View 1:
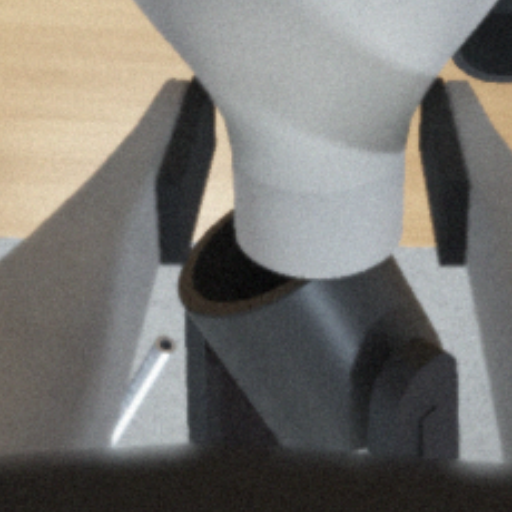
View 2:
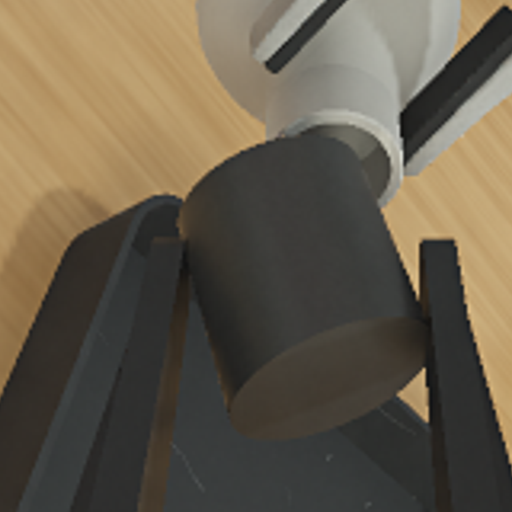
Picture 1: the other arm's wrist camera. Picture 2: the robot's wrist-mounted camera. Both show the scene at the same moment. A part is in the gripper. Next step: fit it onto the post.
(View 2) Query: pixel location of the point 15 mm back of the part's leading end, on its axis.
[306, 299]

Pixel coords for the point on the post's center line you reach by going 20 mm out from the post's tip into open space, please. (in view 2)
[338, 279]

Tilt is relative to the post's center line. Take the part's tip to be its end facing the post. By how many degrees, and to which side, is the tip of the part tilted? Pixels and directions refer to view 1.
26° to the left

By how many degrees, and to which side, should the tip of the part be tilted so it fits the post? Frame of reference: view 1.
26° to the right

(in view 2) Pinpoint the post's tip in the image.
[334, 170]

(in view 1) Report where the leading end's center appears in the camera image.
[266, 242]

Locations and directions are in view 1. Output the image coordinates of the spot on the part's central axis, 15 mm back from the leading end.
[321, 328]

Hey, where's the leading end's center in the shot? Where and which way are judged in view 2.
[270, 195]

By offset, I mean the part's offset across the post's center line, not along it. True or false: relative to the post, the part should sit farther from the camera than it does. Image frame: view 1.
False

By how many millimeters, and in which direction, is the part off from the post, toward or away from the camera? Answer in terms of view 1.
5.7 mm away from the camera

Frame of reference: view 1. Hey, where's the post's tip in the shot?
[319, 230]

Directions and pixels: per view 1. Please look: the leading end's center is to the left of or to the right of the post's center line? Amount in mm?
left, 6.3 mm

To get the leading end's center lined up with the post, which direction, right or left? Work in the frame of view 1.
right

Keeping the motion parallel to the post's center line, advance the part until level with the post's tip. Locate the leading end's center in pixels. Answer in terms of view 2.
[272, 168]

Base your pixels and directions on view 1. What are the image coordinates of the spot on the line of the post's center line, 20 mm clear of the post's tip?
[320, 363]

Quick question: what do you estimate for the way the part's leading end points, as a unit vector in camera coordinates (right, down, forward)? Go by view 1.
[-0.44, -0.76, -0.48]

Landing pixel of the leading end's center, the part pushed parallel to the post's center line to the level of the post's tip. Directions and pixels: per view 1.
[264, 204]
